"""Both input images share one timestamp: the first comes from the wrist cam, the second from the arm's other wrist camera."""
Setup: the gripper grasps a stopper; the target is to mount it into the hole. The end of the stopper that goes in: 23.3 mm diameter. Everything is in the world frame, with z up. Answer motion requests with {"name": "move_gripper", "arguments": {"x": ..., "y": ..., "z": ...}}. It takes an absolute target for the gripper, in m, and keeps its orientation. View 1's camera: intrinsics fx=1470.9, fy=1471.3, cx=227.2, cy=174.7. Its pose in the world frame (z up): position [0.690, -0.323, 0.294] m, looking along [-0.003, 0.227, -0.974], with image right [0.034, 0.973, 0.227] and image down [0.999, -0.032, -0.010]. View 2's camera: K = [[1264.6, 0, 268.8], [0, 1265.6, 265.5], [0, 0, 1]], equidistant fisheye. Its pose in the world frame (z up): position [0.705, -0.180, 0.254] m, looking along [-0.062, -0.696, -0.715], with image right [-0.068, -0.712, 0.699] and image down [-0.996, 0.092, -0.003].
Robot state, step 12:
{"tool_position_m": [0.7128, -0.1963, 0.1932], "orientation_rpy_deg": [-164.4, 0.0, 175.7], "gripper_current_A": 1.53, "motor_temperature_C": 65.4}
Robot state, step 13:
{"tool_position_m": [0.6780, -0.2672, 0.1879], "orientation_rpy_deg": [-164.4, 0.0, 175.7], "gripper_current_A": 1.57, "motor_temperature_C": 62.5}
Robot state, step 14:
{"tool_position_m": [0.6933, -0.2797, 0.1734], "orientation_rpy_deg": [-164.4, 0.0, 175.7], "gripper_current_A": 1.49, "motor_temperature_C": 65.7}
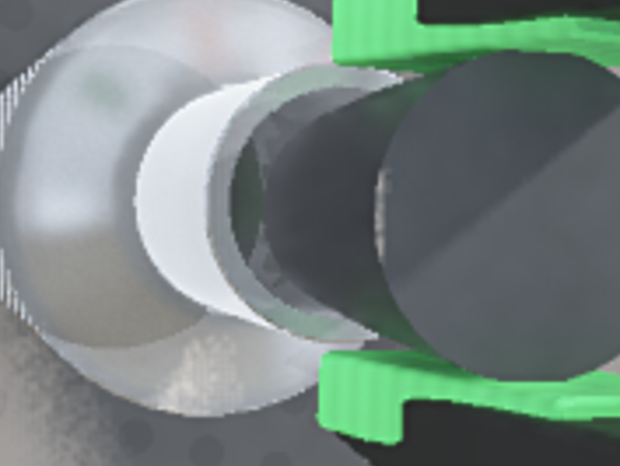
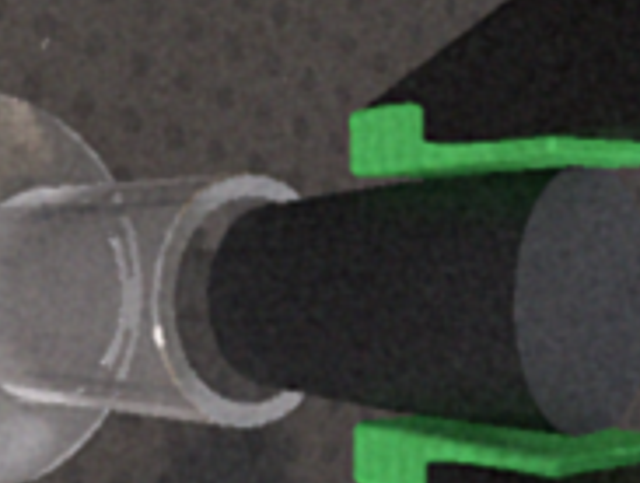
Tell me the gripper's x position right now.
0.6933
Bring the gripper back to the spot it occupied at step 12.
{"name": "move_gripper", "arguments": {"x": 0.7128, "y": -0.1963, "z": 0.1932}}
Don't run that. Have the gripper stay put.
{"name": "move_gripper", "arguments": {"x": 0.6933, "y": -0.2797, "z": 0.1734}}
